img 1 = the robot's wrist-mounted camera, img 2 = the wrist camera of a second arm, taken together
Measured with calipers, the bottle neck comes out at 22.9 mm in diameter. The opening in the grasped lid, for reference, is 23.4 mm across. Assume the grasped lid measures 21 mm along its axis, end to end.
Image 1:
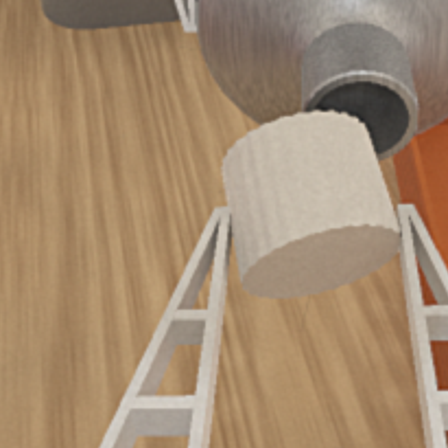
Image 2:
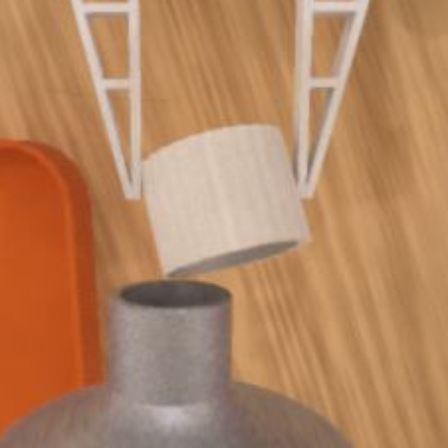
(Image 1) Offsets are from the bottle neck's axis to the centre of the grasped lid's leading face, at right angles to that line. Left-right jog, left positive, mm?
-12.6 mm
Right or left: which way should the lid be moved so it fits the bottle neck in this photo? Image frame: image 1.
right
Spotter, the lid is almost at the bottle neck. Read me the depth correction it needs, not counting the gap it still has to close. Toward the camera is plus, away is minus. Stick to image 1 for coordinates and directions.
+2.3 mm
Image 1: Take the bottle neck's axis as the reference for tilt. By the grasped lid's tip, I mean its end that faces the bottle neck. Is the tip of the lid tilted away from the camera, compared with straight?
No
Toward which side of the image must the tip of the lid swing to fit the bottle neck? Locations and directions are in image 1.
Right
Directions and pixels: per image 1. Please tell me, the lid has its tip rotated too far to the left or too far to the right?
Too far to the left.
